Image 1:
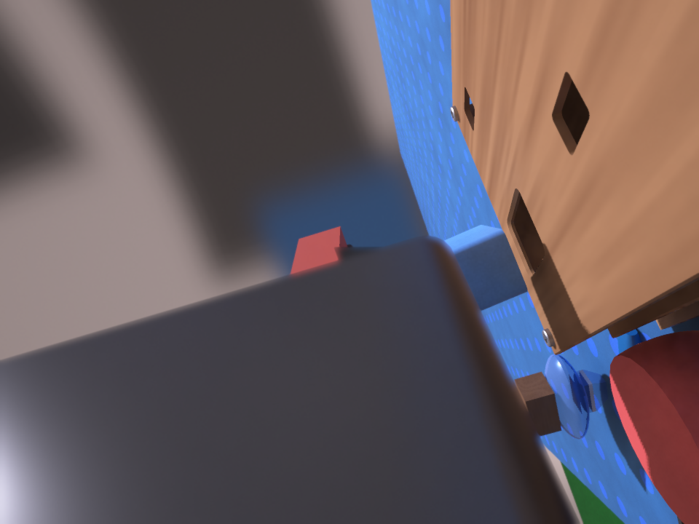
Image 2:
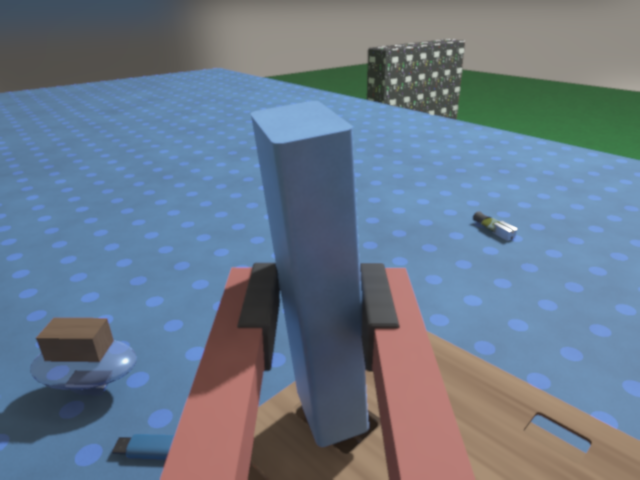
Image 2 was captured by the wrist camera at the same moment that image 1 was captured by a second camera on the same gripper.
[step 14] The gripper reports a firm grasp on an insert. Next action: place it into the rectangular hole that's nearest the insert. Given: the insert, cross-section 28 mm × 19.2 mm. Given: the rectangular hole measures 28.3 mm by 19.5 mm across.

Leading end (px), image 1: (502, 255)
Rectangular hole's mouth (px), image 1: (523, 235)
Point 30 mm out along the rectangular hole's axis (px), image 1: (429, 266)
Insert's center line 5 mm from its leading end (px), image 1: (486, 262)
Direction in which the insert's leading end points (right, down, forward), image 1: [0.91, -0.40, -0.09]
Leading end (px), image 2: (331, 408)
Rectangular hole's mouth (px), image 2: (336, 415)
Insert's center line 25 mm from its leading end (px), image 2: (325, 359)
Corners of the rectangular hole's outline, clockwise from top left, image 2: (292, 410), (327, 383), (381, 421), (346, 454)
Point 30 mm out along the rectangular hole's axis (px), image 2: (335, 355)
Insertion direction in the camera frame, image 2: [0.02, 0.89, 0.47]
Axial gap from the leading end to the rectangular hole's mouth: 0.0085 m
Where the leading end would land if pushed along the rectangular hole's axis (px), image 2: (331, 424)
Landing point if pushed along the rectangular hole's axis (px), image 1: (529, 246)
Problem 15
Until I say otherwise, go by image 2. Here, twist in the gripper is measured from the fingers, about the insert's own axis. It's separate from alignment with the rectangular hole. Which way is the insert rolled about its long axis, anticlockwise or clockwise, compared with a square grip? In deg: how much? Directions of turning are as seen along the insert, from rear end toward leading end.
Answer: 19° anticlockwise
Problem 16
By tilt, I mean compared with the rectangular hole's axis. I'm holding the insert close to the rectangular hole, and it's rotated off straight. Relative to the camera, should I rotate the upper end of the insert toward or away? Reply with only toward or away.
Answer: away
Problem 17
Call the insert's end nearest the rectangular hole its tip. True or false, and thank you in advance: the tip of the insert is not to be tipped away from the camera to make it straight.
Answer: True
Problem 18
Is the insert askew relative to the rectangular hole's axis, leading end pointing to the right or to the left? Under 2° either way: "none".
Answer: Right
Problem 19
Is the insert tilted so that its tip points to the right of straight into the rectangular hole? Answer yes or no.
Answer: yes
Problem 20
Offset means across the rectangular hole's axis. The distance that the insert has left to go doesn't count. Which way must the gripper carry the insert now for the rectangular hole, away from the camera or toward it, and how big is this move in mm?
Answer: Away from the camera, 4.0 mm.
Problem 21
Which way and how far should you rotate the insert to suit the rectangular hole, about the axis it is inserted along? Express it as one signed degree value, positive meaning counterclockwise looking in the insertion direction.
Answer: +26°
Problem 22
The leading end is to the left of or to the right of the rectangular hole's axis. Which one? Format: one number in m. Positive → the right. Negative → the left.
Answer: -0.0019
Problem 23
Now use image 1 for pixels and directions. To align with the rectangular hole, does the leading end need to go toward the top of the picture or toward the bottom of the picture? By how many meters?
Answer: 0.0037 m up
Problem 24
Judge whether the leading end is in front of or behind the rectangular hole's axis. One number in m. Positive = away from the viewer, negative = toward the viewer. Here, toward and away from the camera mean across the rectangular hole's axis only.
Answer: -0.0025
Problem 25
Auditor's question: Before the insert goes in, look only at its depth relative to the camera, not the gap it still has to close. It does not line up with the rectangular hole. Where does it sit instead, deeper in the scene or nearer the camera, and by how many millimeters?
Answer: Nearer the camera, 2.5 mm
